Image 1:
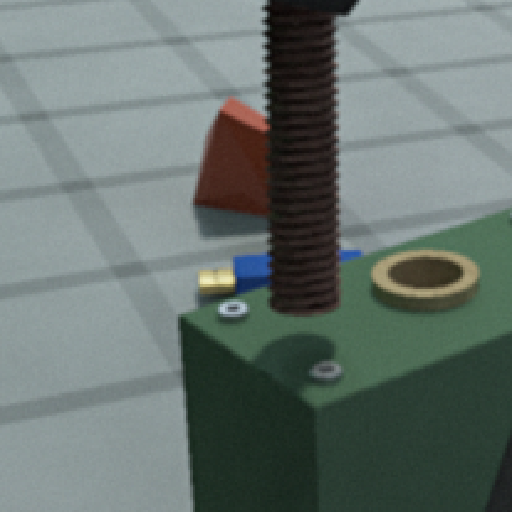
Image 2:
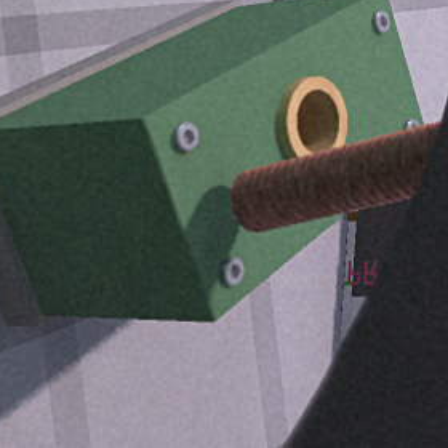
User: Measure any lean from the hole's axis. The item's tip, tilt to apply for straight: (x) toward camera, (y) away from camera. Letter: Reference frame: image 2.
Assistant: y

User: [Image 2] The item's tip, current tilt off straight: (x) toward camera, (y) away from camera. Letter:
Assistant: x

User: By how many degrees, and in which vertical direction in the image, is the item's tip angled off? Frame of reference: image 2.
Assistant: 9° down

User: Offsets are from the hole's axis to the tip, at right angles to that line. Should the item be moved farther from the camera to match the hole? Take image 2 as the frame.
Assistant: Yes

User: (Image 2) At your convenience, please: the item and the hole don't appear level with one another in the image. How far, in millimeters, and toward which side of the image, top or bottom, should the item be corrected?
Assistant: Toward the top, 12.2 mm

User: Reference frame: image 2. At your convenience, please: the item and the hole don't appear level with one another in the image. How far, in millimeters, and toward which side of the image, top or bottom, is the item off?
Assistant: Toward the bottom, 12.2 mm
